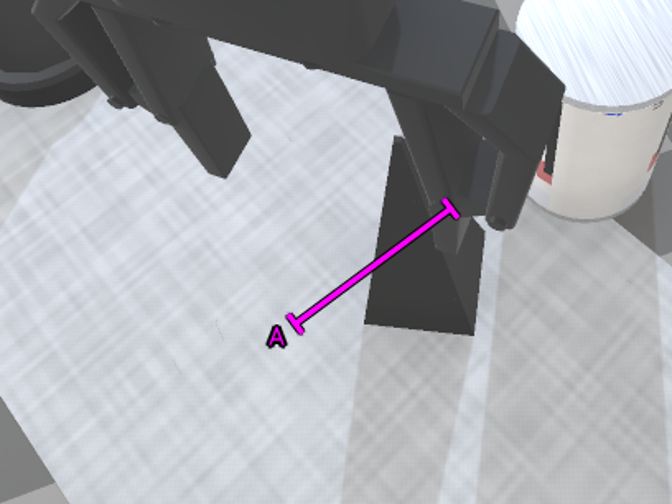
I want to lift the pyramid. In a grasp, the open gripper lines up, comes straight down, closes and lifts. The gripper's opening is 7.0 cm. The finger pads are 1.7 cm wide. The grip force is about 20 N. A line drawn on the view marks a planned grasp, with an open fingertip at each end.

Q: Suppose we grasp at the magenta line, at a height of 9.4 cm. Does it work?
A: No
